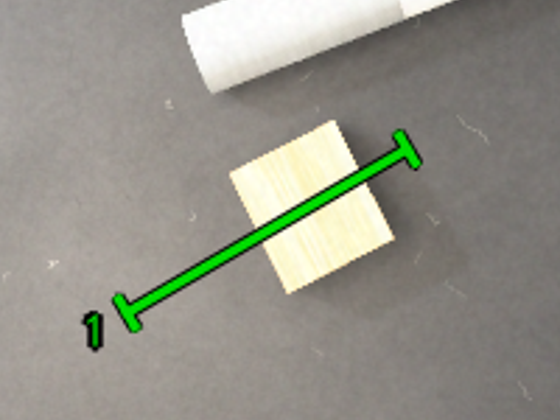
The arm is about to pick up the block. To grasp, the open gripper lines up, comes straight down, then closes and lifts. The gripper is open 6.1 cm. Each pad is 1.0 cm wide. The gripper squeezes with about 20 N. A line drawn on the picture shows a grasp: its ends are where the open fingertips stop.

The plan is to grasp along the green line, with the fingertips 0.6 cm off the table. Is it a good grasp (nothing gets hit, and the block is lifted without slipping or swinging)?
Yes.
